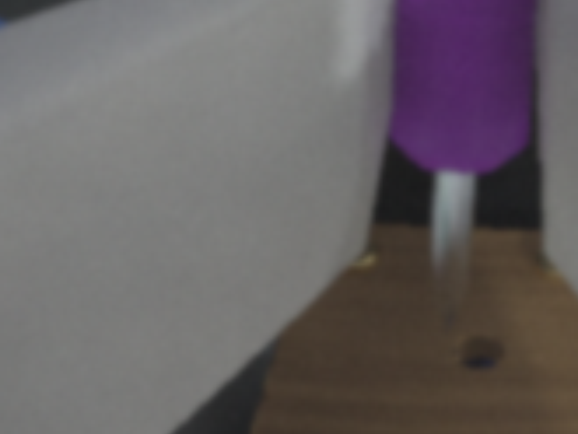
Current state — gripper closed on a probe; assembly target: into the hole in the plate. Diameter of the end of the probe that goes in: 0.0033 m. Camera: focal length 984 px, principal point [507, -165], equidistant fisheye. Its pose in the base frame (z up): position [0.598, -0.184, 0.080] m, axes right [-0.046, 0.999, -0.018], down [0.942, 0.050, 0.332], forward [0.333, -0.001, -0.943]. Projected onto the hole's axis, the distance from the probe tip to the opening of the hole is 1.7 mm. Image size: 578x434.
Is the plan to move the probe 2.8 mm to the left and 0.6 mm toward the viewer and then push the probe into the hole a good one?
Not yet. That move goes the wrong way. Tilt the probe's tail end 3.6 degrees to the left and 15.6 degrees toward the viewer, pivoting on its tip. Move the probe 2.8 mm to the right and 0.6 mm toward the viewer. Then push it straight in.

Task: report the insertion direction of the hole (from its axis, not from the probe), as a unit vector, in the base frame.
[1.00, 0.03, 0.00]

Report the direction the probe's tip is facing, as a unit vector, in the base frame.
[0.96, -0.02, 0.27]

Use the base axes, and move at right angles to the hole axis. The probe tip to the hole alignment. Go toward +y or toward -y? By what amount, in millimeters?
2.9 mm +y
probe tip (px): [445, 332]
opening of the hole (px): [478, 350]
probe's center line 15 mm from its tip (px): [454, 178]
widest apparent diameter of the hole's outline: 47 px
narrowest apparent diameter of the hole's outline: 34 px
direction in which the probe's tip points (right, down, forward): [-0.07, 1.00, 0.06]
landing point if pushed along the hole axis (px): [445, 345]
